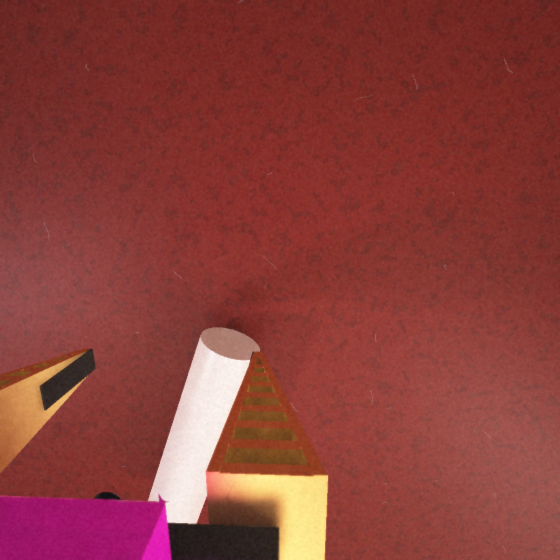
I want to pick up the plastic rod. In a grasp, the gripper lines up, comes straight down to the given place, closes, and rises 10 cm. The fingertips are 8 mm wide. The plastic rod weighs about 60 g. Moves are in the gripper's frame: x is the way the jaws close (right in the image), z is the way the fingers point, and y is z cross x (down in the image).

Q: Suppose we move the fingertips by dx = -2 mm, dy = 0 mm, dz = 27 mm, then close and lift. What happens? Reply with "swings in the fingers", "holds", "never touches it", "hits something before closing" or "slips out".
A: slips out

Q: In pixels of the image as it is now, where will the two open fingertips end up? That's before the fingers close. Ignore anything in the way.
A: (124, 330) and (254, 332)

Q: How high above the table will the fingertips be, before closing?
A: 15 mm
